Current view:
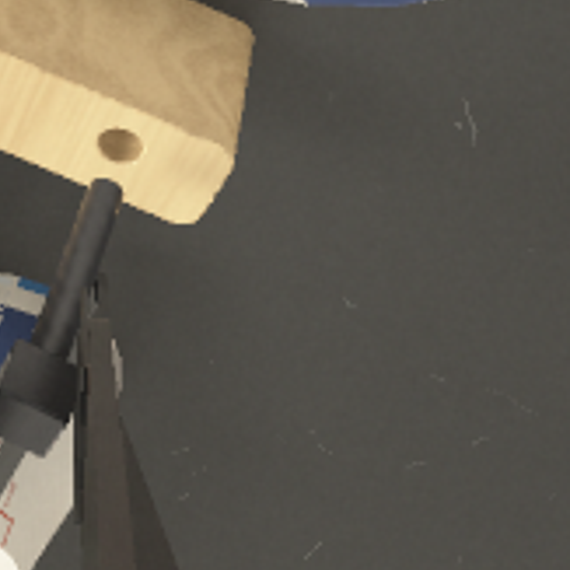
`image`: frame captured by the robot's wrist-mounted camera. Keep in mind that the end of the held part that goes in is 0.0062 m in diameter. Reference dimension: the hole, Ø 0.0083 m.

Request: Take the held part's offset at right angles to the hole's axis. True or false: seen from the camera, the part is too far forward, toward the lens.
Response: True
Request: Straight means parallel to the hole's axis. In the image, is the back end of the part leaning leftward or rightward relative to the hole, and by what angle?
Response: Leftward, 3°
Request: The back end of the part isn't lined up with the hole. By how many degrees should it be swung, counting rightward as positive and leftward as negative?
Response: +3°
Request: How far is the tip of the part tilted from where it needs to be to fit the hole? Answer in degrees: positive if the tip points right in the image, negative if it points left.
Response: +3°
